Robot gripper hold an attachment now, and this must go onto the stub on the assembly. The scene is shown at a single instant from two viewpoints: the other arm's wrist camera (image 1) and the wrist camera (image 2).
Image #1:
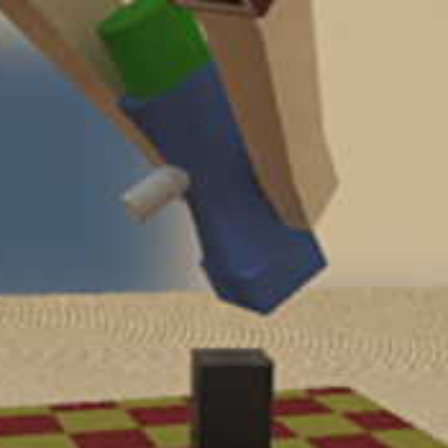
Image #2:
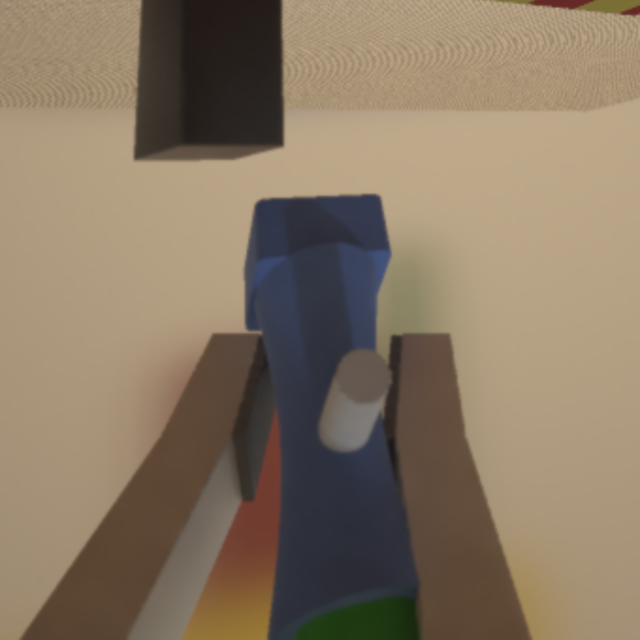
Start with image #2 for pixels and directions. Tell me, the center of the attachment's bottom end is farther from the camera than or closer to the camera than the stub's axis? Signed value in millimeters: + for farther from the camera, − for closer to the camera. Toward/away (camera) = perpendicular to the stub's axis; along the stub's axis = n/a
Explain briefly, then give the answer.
Image #2: leading end at [311, 232], stub at [209, 153]
Image #1: leading end at [272, 282], stub at [232, 356]
Let g be the gap along the axis, d the offset away from image #2's camera, and s the offset to the right in image #2
s ≈ 13.9 mm
In image #2 it looks 12.9 mm out along the axis: 0.99 g + 0.11 d - 0.01 s = 12.9
In image #1 it looks 8.2 mm across the axis (right is positive): 0.76 d - 0.65 s = 8.2
Solving: g = 10.7 mm, d = 22.7 mm
Answer: 22.7

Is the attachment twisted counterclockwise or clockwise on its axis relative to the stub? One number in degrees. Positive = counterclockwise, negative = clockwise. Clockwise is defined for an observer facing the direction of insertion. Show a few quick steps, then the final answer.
Across its leading end, its midline runs from [248, 236] to [370, 229]
Matched to the stub, that would run from [256, 220] to [361, 243]
So it's rolled about 24° counterclockwise
Answer: 24

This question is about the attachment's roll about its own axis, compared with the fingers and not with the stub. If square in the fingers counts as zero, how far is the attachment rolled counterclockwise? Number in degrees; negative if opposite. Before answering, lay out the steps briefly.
Across its leading end, its midline runs from [248, 236] to [370, 229]
Square in the fingers, that would run from [249, 245] to [371, 220]
So it's rolled about 15° clockwise
Answer: -15

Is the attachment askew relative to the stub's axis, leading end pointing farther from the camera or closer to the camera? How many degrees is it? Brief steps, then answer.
If it were straight, the attachment would be seen about 89° from end-on
It's seen about 57° from end-on
Its back end leans 89 - 57 = 32° closer to the camera, so its leading end points farther from the camera
Answer: farther, 32 deg

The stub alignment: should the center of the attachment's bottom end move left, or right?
left

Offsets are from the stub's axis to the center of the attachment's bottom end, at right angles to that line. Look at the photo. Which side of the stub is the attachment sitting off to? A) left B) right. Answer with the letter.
B
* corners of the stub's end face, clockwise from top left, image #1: [190, 348], [261, 347], [275, 364], [200, 364]
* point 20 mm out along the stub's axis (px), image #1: [234, 251]
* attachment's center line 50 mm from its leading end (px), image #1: [166, 65]
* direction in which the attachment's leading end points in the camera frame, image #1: [0.37, 0.71, 0.61]
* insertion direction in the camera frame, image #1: [-0.05, 0.95, 0.31]
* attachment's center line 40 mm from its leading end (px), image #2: [341, 536]
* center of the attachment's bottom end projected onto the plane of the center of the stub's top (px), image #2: [309, 163]
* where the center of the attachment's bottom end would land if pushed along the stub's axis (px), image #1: [270, 330]

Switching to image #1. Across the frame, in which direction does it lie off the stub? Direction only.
right

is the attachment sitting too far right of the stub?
yes
